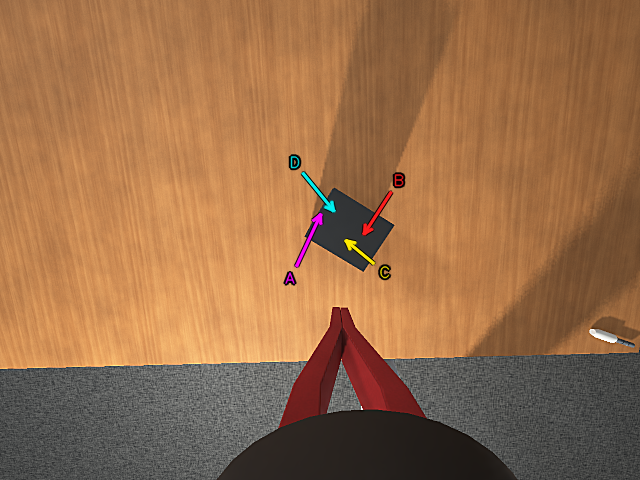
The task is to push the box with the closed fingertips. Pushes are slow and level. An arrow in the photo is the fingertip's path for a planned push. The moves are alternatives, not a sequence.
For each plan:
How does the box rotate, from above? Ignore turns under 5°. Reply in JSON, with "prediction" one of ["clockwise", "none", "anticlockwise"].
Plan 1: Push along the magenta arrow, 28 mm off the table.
{"prediction": "clockwise"}
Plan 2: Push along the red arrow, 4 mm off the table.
{"prediction": "clockwise"}
